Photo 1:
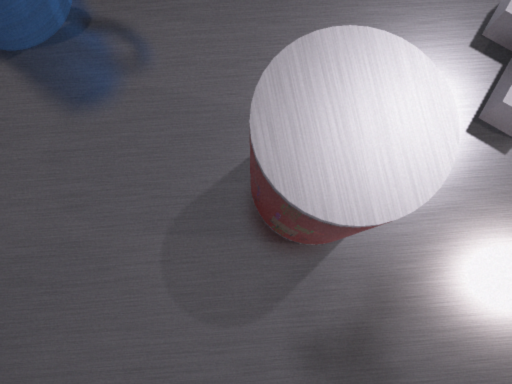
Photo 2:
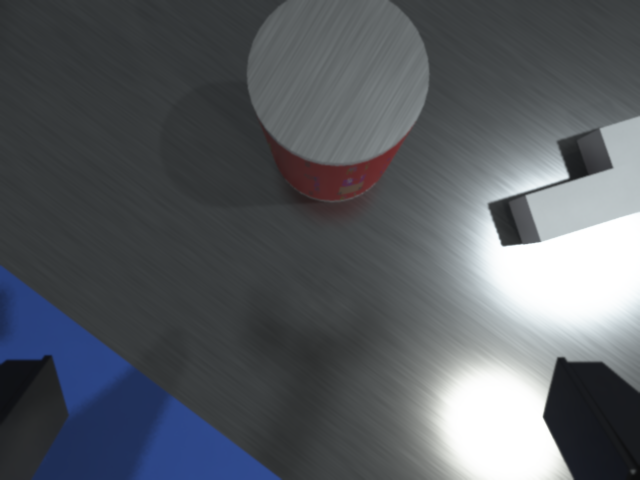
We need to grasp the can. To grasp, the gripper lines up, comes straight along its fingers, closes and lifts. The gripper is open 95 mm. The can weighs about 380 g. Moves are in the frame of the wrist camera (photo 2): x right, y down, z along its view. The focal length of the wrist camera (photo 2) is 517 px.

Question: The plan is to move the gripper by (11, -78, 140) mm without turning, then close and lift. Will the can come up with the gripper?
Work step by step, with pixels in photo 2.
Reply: Open fingertips: (235, 132) and (439, 133)
Their height above the table: 78 mm
Way in: clear.
The fingers overlap it by 39 mm from their tips.
Width at the pads: 70 mm
Once gripped, the pads press on it about 15° from head-on.
Weight: about 380 g
Center of mass: (334, 115)
The pads can hold that.
Answer: Yes

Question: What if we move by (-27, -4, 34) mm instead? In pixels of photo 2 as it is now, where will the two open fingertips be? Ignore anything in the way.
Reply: (24, 332) and (389, 334)

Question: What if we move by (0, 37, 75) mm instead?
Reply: (171, 431) and (451, 432)

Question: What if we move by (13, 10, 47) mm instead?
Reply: (189, 373) and (521, 374)

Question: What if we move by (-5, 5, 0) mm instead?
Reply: (34, 412) and (521, 414)
